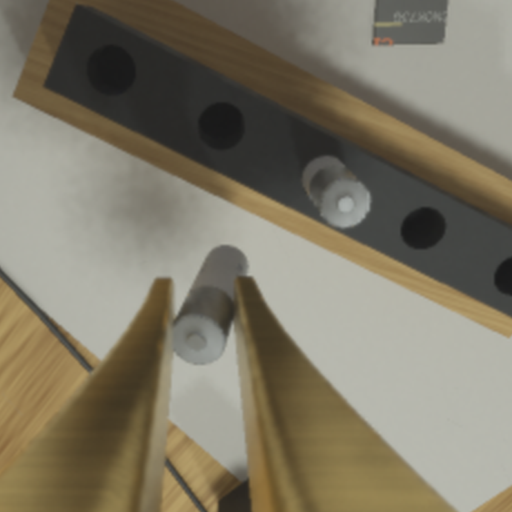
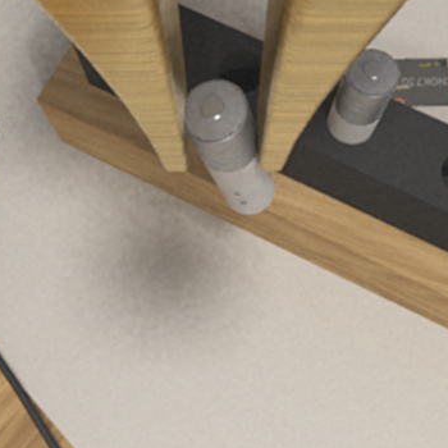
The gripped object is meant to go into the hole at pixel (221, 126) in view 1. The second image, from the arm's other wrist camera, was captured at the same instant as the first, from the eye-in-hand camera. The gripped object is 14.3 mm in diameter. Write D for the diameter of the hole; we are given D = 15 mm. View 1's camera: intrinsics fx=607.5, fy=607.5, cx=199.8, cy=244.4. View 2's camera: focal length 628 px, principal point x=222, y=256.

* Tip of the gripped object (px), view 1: x=226, y=265
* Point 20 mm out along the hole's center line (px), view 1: x=223, y=137
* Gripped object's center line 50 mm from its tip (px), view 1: x=196, y=340
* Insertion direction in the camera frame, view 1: [0.00, -0.34, 0.94]
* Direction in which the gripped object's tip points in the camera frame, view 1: [0.19, -0.34, 0.92]
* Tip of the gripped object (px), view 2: x=249, y=190
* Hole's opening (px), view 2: x=241, y=71
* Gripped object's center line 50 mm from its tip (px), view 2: x=213, y=110
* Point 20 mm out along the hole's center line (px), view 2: x=243, y=34
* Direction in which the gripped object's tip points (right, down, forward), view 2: [0.19, 0.23, 0.95]
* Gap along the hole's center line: 9.5 mm
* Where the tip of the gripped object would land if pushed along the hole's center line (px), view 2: x=248, y=201
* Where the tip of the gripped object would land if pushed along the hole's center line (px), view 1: x=225, y=254
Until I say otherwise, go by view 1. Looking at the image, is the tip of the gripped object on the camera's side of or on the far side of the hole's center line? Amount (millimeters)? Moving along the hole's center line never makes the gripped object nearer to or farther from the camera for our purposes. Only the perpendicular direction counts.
Far side, 42.7 mm
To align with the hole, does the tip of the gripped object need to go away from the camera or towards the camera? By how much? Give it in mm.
Towards, 42.7 mm
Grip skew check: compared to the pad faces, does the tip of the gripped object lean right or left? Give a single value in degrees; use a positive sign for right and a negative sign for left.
11
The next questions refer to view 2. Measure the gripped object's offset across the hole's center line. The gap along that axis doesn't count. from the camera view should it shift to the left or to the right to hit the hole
to the left
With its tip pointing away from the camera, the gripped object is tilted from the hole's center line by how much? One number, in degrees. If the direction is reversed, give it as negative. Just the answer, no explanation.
1
